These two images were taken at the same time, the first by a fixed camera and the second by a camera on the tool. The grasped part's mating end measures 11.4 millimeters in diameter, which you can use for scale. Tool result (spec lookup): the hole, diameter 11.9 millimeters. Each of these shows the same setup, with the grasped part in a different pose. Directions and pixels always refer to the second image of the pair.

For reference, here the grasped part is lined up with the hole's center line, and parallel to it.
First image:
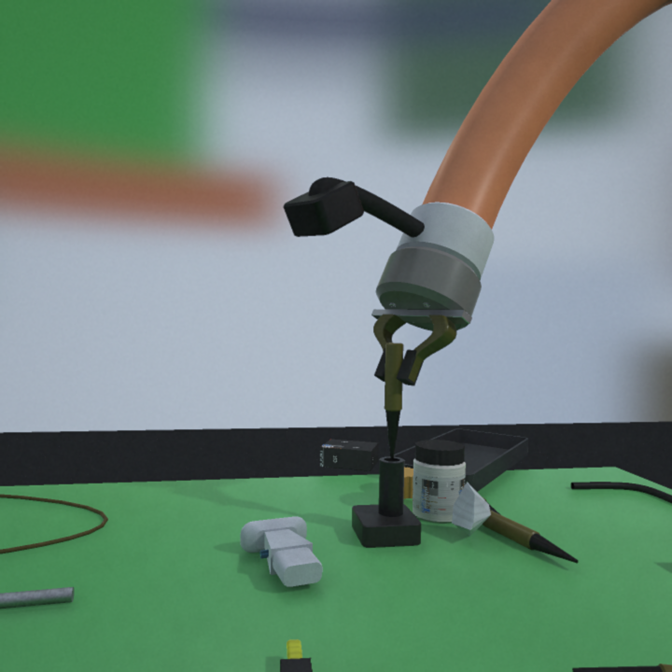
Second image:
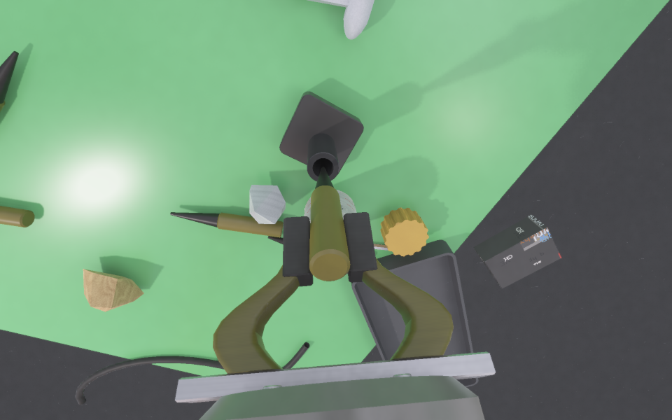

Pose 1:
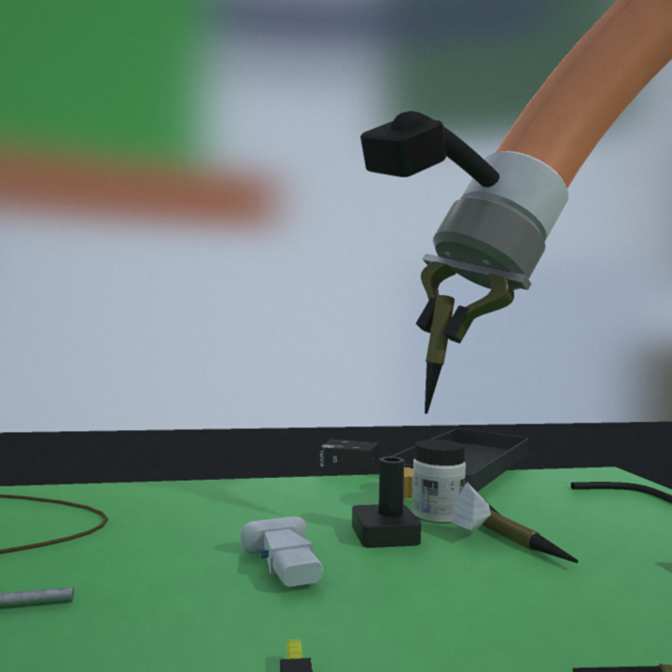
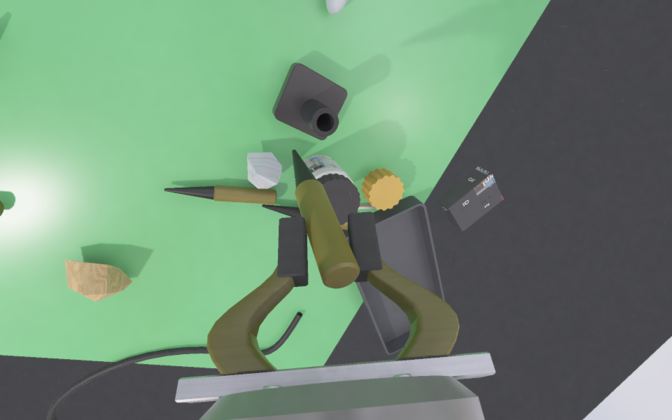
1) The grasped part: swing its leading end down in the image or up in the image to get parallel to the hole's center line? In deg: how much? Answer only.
Down, 13°

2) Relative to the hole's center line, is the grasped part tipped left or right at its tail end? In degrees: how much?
Right, 1°

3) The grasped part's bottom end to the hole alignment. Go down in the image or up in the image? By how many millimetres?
Up, 5.9 mm
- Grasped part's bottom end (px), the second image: (294, 151)
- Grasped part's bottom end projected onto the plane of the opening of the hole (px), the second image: (284, 134)

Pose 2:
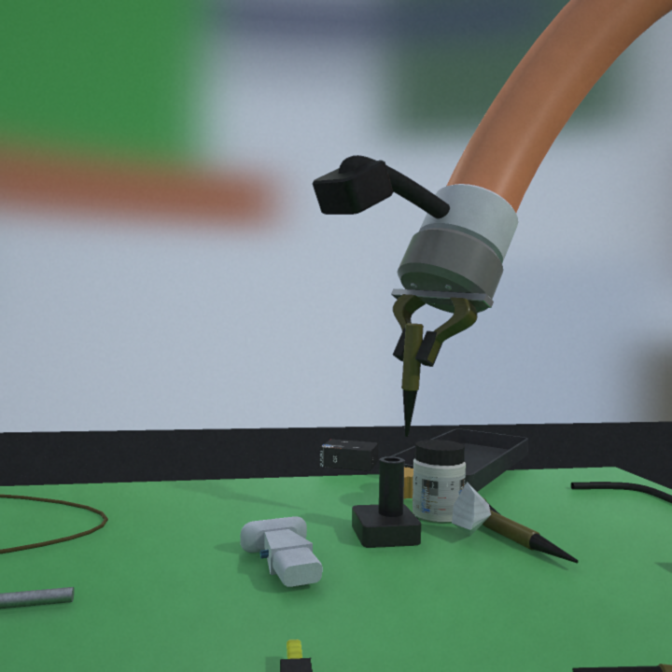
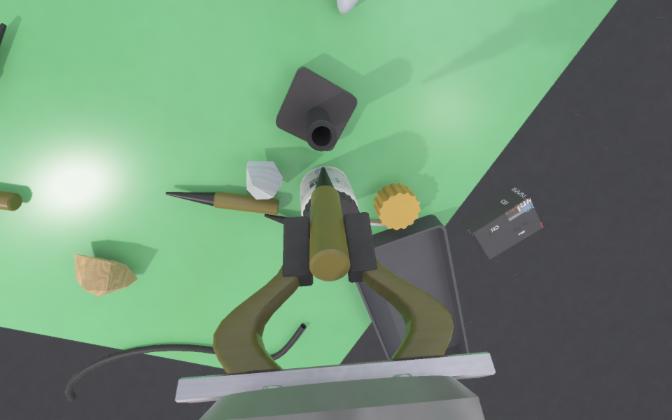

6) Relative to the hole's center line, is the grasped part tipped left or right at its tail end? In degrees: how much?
Left, 4°

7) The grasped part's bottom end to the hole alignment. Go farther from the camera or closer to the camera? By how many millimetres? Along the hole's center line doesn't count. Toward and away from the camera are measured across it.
Closer, 13.5 mm
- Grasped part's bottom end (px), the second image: (323, 168)
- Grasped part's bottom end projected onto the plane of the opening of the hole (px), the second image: (320, 159)

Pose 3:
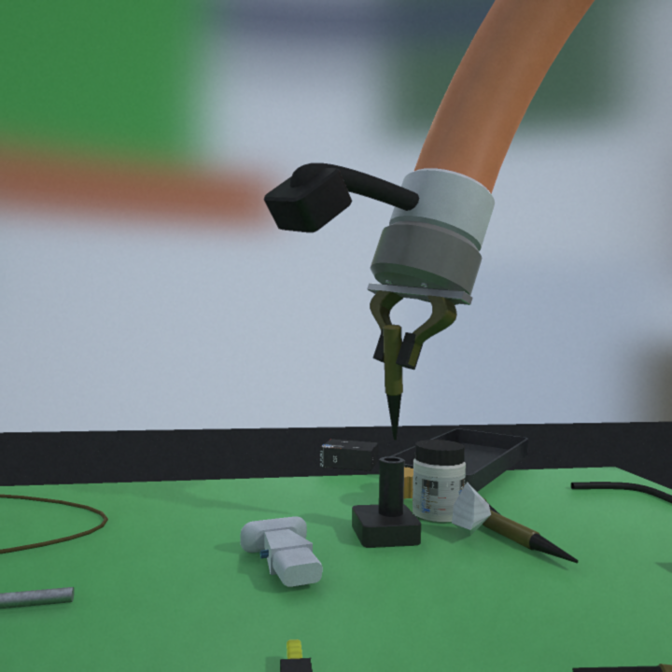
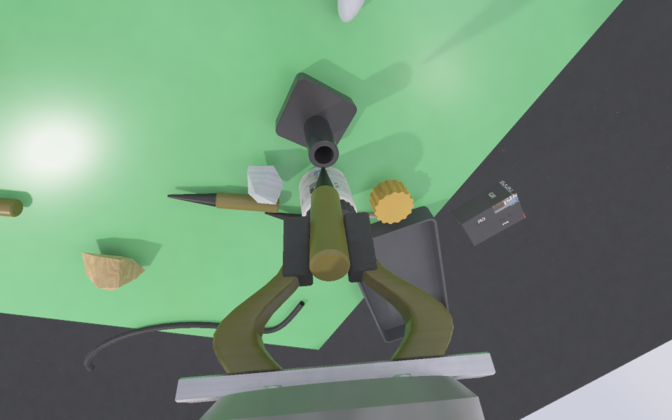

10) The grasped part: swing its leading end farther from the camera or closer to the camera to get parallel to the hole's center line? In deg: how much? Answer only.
Closer, 10°

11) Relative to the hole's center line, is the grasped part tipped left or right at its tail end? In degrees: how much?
Left, 4°
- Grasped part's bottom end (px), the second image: (323, 168)
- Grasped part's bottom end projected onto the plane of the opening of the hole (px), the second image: (319, 155)

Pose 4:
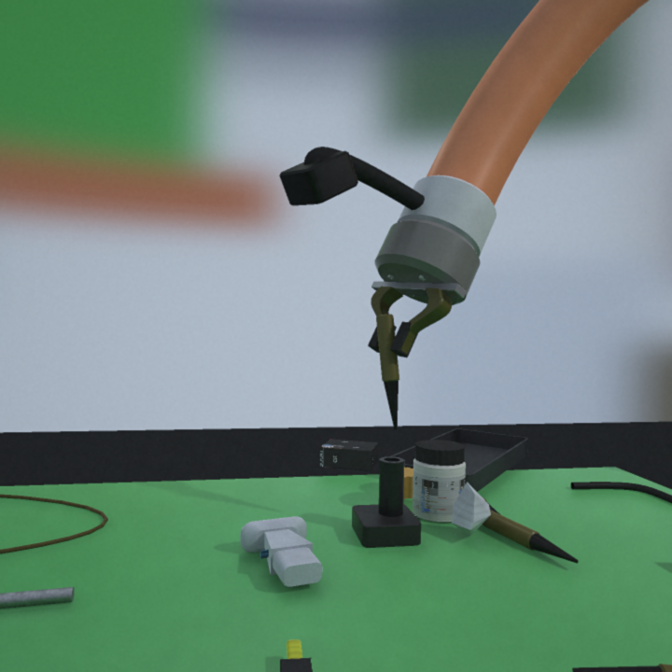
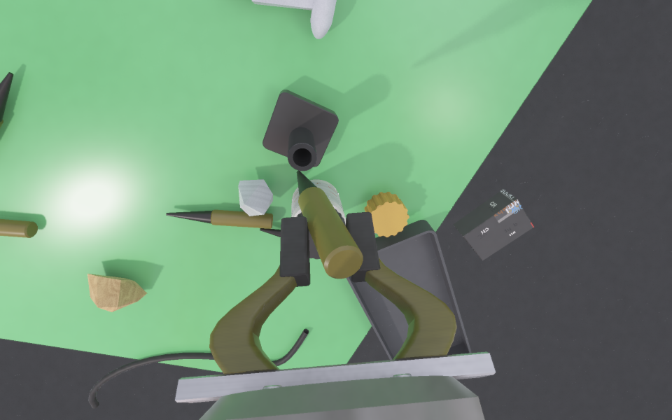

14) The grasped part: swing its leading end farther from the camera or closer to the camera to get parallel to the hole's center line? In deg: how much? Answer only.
Closer, 1°

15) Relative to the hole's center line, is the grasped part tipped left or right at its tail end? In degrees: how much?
Right, 10°

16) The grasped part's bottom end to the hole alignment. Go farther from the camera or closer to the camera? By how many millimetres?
Closer, 0.9 mm
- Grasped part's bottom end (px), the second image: (298, 172)
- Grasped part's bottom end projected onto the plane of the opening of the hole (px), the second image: (298, 158)

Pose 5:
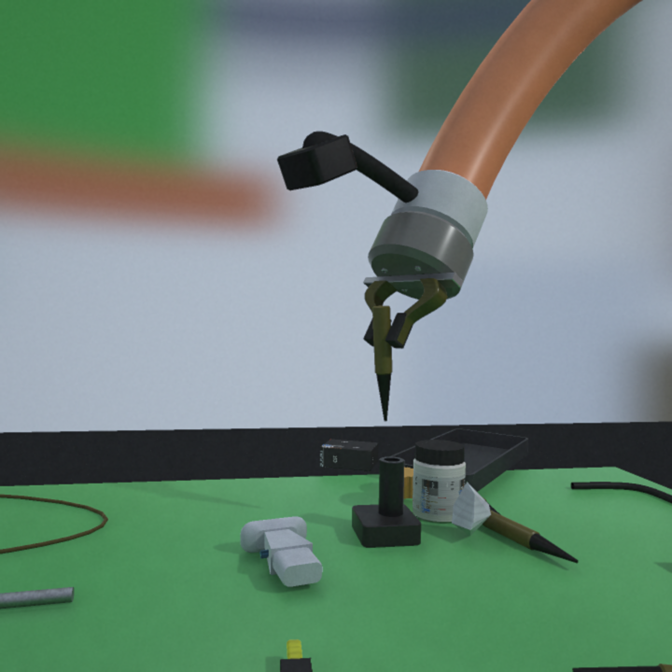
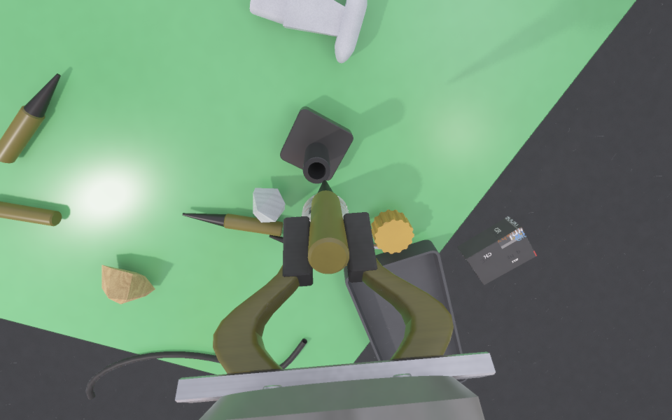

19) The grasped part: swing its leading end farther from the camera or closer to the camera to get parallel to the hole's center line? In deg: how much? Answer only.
Closer, 5°

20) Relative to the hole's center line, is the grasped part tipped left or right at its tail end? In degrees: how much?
0°

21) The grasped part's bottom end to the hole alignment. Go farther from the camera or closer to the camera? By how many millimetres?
Farther, 3.1 mm
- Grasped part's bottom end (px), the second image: (324, 181)
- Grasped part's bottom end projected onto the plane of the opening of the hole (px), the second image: (323, 166)
